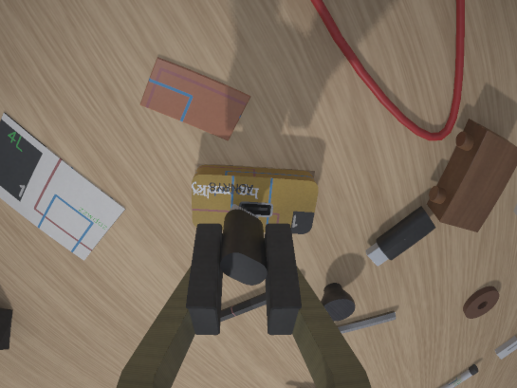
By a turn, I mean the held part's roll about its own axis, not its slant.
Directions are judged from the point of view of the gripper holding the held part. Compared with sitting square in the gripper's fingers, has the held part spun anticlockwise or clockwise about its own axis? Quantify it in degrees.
clockwise, 31°

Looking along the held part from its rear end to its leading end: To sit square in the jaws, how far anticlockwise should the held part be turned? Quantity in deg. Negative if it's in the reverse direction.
31
